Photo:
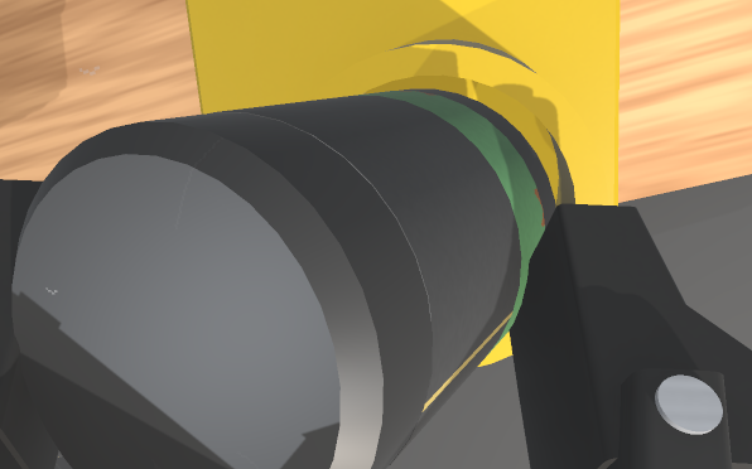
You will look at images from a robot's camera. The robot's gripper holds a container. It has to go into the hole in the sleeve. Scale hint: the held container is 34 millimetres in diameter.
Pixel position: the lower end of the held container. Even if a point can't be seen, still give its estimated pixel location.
[423, 222]
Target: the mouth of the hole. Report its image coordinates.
[426, 218]
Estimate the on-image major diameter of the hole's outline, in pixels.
285
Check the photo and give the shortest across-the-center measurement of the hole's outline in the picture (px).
271
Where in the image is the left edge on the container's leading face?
[321, 208]
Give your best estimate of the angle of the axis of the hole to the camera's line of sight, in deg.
14
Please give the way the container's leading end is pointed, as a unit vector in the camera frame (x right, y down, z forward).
[0.53, -0.25, 0.81]
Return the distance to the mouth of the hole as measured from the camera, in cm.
11.2 cm
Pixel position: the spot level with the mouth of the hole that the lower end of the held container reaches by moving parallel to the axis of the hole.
[427, 206]
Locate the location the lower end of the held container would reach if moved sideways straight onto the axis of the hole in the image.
[421, 235]
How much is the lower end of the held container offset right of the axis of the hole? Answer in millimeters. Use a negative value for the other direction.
0.1
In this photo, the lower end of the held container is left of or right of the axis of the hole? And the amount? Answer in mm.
0.1 mm right
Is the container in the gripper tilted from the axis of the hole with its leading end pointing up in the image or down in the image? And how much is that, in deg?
1° down
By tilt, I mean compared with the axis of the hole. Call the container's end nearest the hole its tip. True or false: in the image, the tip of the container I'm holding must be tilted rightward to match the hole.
False
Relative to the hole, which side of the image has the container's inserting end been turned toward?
Right
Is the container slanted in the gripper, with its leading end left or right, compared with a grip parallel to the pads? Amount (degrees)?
29° right
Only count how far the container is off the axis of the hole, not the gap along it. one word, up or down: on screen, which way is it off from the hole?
up
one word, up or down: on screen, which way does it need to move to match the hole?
down
